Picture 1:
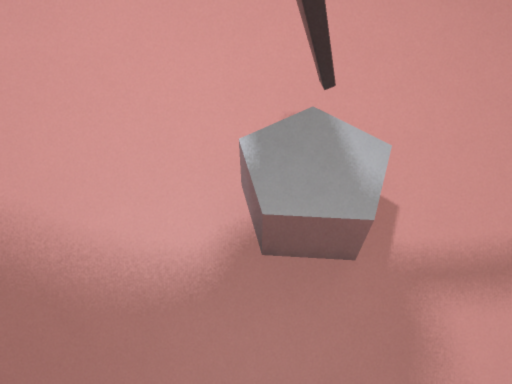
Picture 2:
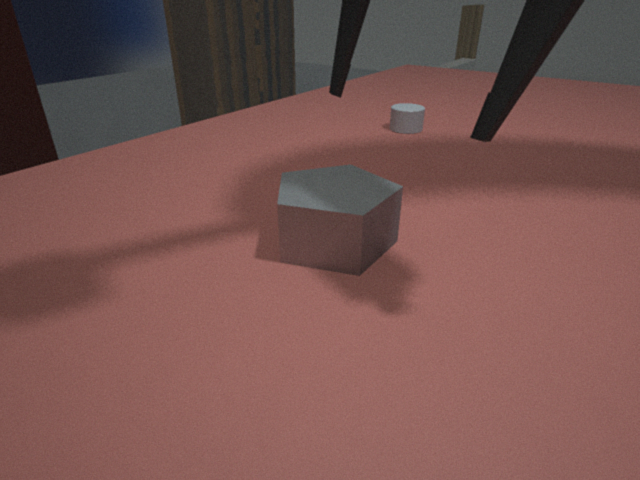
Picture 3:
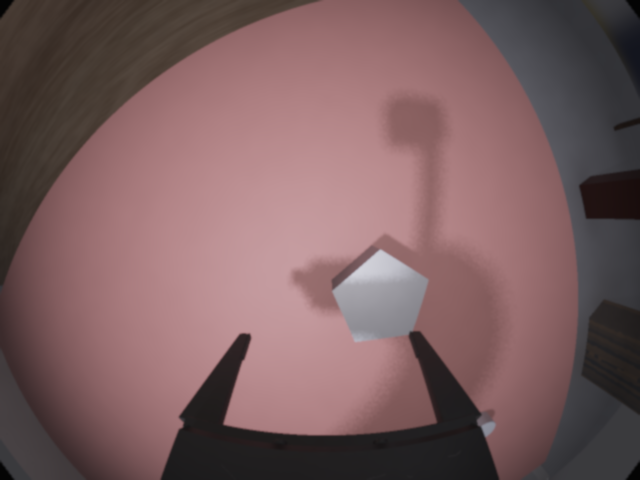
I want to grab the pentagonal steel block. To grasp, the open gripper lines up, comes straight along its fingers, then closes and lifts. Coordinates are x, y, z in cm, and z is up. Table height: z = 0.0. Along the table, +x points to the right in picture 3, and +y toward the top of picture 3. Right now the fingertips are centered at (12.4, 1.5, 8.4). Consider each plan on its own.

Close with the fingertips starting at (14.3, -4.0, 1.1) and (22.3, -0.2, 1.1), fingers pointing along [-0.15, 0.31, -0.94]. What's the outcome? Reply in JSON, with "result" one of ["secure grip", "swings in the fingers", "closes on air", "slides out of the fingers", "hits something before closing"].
{"result": "closes on air"}

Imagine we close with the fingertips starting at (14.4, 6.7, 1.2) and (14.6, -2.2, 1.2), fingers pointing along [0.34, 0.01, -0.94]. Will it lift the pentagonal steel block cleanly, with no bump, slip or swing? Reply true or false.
false
